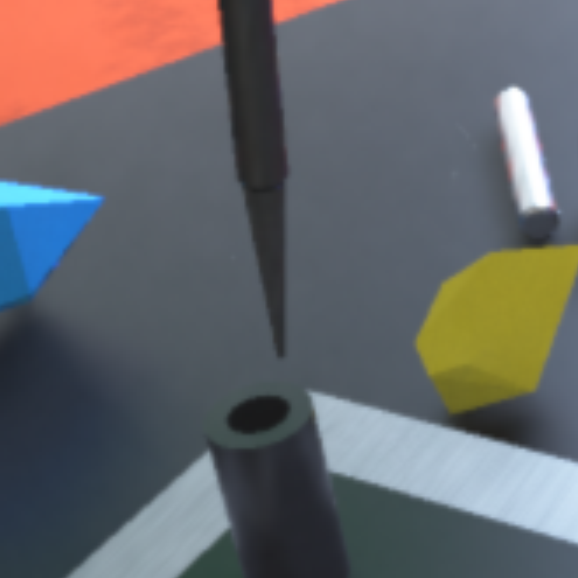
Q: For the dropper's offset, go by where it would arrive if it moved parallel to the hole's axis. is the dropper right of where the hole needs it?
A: yes

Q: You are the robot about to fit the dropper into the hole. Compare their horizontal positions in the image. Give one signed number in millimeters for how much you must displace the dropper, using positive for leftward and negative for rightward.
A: +5 mm

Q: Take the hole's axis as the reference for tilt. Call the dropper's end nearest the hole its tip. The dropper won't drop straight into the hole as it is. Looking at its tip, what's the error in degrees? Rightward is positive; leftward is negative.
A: -6°
